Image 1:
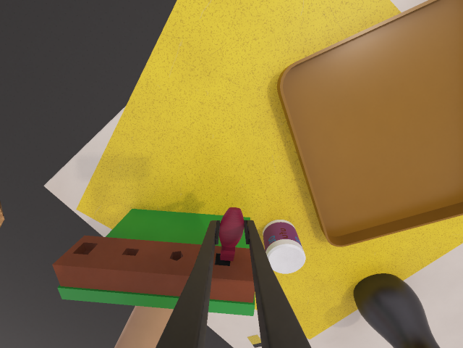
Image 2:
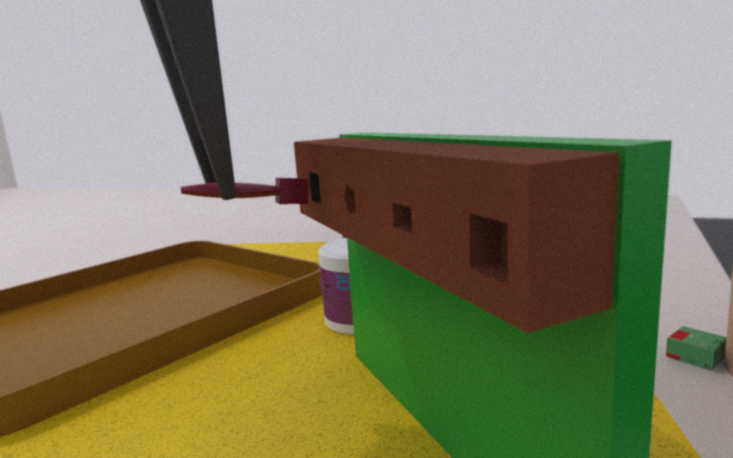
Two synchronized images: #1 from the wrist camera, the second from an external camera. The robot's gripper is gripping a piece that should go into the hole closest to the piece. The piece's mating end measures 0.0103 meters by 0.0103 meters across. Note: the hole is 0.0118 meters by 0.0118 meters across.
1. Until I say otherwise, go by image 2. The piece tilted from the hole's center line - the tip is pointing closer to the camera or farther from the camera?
closer
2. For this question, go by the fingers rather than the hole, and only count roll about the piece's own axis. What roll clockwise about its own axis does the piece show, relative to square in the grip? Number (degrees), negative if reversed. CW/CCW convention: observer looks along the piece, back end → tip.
1
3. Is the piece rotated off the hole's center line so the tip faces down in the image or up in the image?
down
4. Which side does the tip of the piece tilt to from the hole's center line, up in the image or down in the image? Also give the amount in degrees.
7° down
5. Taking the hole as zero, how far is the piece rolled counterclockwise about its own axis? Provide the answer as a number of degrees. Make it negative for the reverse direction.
3
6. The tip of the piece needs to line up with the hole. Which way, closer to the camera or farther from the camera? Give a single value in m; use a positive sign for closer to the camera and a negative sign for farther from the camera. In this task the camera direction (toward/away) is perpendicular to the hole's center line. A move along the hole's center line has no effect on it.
0.0031
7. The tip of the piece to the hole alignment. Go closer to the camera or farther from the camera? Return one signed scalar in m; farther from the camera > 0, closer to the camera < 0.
-0.0031
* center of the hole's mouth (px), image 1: (222, 259)
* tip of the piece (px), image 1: (226, 255)
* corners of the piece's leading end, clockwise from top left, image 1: (221, 249), (232, 250), (232, 261), (220, 260)
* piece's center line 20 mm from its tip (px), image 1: (229, 237)
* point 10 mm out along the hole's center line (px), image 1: (223, 249)
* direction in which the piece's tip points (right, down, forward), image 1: [-0.13, 0.86, 0.49]
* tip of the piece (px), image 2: (305, 190)
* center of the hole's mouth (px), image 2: (314, 187)
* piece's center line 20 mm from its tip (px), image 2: (256, 190)
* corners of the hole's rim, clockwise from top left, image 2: (309, 172), (318, 174), (320, 203), (311, 199)
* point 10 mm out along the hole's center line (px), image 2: (291, 190)
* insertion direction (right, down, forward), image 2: [0.91, -0.15, 0.39]
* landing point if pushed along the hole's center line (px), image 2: (313, 189)
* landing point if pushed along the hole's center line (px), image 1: (226, 258)
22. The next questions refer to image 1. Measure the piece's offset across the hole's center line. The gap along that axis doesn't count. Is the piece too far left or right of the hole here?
right
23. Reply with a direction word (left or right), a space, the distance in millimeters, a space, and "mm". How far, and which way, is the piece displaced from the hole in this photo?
right 3.0 mm
